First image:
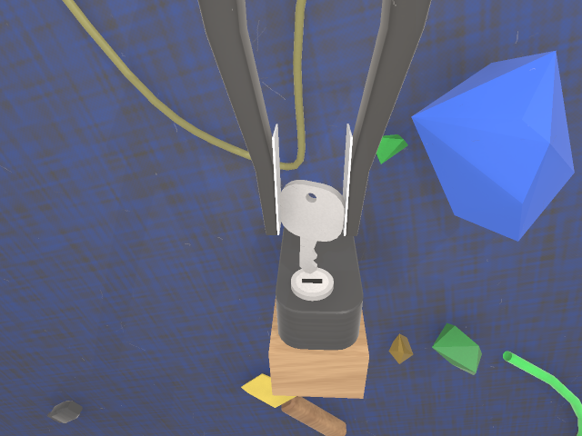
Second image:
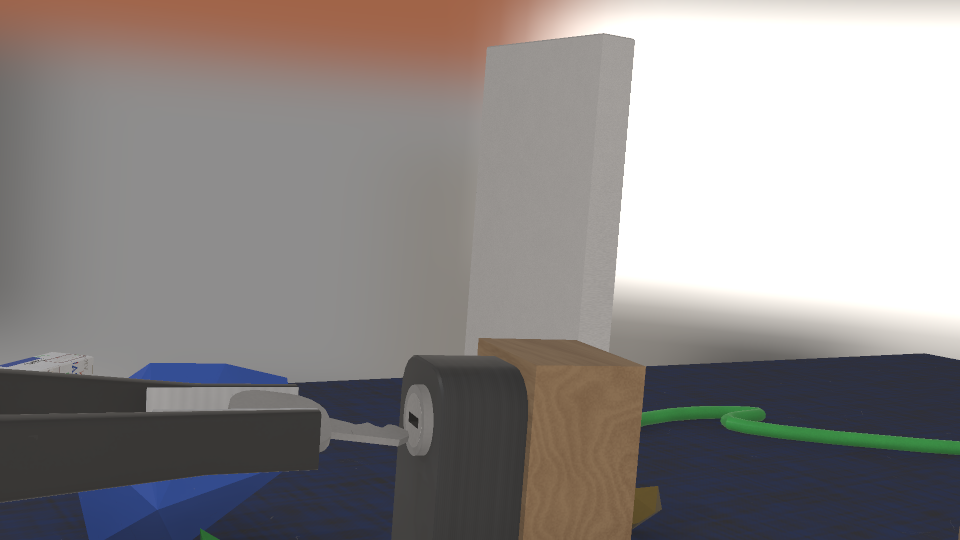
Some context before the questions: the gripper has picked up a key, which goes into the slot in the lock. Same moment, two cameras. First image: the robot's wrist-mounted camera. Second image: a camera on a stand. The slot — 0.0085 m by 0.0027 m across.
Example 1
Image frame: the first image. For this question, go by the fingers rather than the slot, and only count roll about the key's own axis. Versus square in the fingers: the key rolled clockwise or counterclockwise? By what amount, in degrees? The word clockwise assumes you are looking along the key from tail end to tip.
Clockwise, 17 deg

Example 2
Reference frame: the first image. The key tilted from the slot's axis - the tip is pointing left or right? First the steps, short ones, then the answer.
Tip at (308, 271)
30 mm back along its center line: (311, 216)
If it were straight, that would be at (308, 211)
The difference has a component of 2.5 px right
At about 2.68 px/mm, that's 2.5 / 2.68 = 0.9 mm
Its tail end leans asin(0.9 / 30) = 2° that way, so its tip points left
=> Left

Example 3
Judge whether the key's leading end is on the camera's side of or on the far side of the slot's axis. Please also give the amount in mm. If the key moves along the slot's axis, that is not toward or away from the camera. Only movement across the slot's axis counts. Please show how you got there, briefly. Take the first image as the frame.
The first image: tip at (308, 271), slot at (312, 281)
The second image: tip at (407, 436), slot at (413, 420)
Let g be the gap along the axis, d the offset away from the first image's camera, and s the offset to the right in the first image
s ≈ -1.5 mm
In the first image it looks 3.9 mm out along the axis: 0.73 g + 0.68 d = 3.9
In the second image it looks 4.1 mm across the axis (down is positive): 0.97 d - 0.23 s = 4.1
Solving: g = 1.7 mm, d = 3.9 mm
=> Far side, 3.9 mm

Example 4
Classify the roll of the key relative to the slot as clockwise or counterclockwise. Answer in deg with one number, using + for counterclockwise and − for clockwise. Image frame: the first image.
-17

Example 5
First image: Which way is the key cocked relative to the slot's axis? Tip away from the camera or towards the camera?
Away

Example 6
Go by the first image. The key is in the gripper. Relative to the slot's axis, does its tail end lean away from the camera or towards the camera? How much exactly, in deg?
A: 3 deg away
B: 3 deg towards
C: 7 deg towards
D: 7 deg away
C

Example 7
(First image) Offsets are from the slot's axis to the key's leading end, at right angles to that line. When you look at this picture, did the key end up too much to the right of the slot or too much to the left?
left

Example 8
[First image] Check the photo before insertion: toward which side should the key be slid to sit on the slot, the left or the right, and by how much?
The right, 1.5 mm
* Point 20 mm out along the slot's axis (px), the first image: (312, 242)
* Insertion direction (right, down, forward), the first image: [0.02, 0.84, 0.54]
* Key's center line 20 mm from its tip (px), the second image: (329, 427)
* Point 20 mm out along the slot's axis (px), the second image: (335, 420)
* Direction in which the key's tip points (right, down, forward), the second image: [0.93, 0.16, 0.33]
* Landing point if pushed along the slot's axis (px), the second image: (414, 436)
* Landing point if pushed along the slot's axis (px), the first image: (308, 274)

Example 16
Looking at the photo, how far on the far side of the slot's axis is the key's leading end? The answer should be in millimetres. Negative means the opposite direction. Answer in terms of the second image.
-0.5
